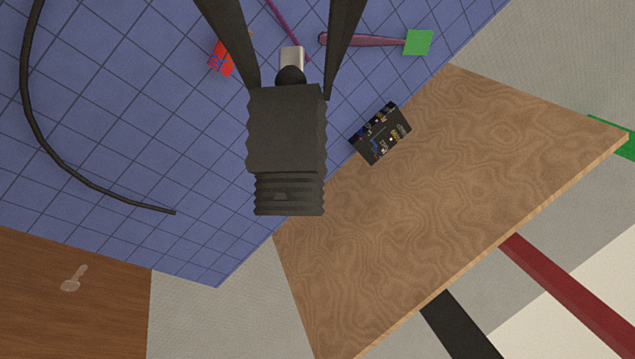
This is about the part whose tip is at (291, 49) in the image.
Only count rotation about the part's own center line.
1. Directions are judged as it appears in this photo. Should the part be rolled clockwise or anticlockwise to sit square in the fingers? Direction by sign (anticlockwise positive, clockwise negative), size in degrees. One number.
-11.2
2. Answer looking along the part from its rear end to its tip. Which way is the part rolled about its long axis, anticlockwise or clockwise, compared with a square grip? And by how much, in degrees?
Anticlockwise, 11.2°
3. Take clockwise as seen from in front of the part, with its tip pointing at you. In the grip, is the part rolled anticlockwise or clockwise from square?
Clockwise
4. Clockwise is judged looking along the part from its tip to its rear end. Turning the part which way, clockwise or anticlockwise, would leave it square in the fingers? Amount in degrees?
Anticlockwise, 11.2°
